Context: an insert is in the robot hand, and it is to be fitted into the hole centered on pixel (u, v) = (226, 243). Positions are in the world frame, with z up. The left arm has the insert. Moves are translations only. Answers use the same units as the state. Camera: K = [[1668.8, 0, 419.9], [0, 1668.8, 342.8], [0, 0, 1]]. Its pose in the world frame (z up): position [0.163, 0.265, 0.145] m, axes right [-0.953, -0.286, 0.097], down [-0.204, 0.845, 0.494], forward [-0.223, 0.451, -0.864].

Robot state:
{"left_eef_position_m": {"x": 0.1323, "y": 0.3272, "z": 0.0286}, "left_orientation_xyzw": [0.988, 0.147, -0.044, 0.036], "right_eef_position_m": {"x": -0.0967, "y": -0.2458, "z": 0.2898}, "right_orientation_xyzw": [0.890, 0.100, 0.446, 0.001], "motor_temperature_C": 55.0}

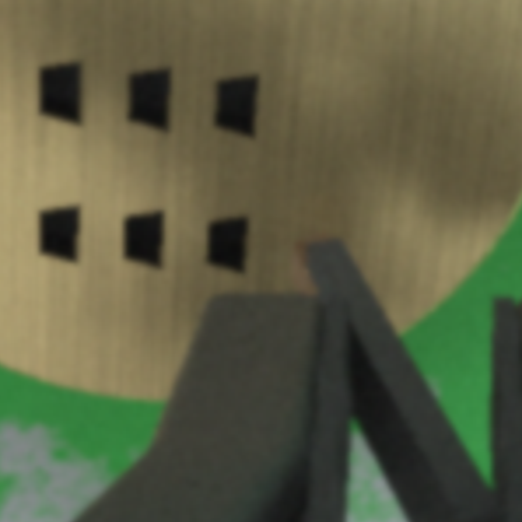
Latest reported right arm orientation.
[0.890, 0.100, 0.446, 0.001]

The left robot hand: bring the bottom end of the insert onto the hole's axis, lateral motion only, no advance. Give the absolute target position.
{"x": 0.1395, "y": 0.3284, "z": 0.0286}
